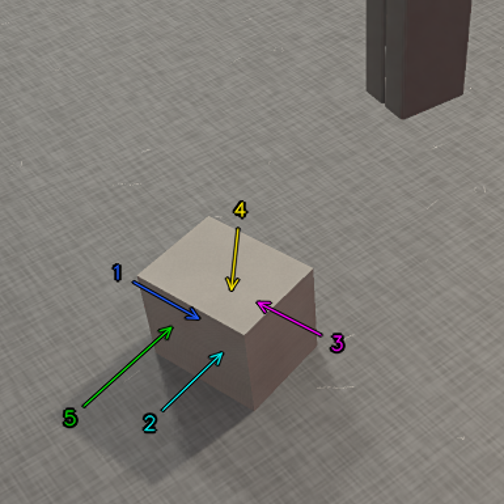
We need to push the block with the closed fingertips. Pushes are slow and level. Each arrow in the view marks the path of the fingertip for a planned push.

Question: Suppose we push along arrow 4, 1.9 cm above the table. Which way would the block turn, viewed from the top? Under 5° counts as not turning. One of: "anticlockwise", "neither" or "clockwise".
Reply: anticlockwise
